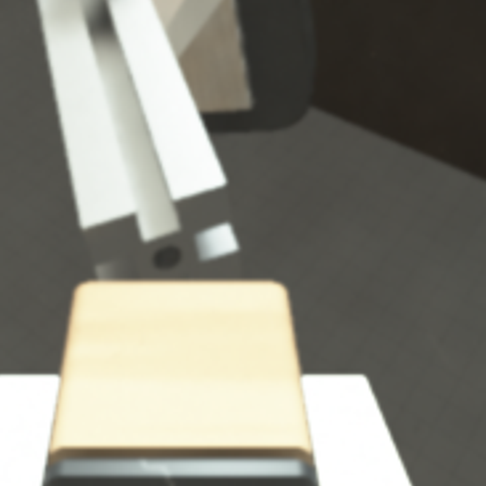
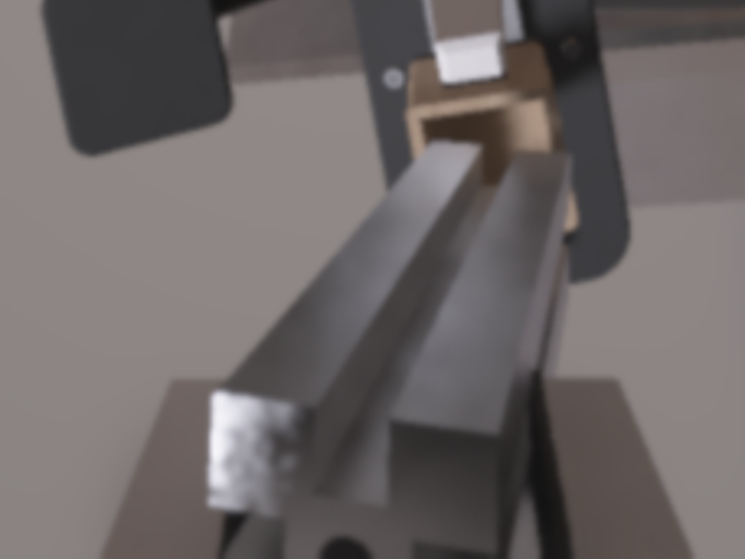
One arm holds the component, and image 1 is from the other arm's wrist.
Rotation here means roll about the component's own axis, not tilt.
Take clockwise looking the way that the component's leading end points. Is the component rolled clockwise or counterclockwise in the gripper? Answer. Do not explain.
Clockwise

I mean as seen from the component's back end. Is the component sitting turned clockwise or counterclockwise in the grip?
Clockwise
